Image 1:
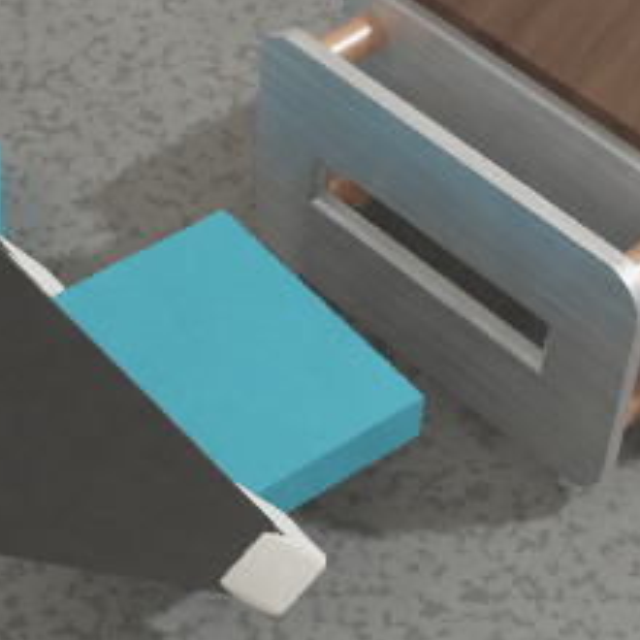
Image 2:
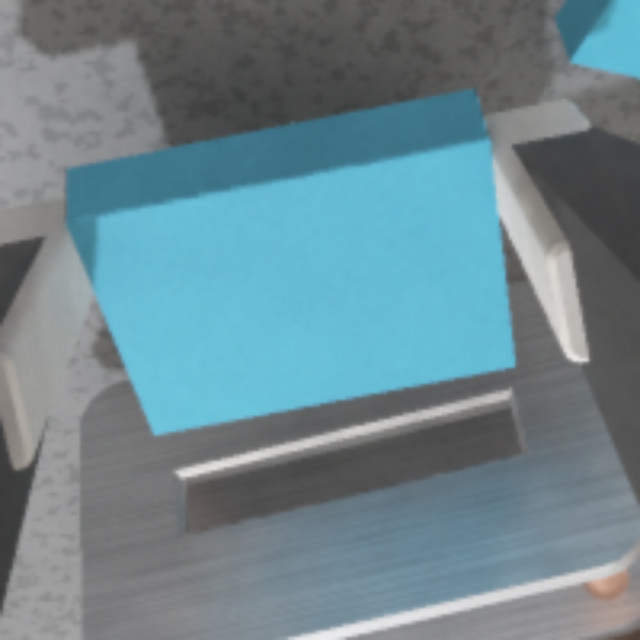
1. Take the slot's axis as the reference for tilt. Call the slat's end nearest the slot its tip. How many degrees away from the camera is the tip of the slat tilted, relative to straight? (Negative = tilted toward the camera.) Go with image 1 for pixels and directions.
-3.1°
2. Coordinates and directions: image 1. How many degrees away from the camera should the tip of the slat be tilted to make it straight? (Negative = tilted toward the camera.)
3.1°
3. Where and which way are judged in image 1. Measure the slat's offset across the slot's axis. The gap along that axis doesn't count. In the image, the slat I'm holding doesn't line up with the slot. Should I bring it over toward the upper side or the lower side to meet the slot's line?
lower
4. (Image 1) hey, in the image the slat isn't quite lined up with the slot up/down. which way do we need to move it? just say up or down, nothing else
down
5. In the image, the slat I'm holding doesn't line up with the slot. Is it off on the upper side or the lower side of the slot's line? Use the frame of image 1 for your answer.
upper
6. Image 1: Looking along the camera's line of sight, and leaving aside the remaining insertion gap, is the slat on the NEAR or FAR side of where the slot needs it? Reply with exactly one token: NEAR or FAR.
FAR
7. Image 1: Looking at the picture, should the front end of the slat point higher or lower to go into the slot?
higher
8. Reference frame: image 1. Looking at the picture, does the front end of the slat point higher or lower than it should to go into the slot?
lower
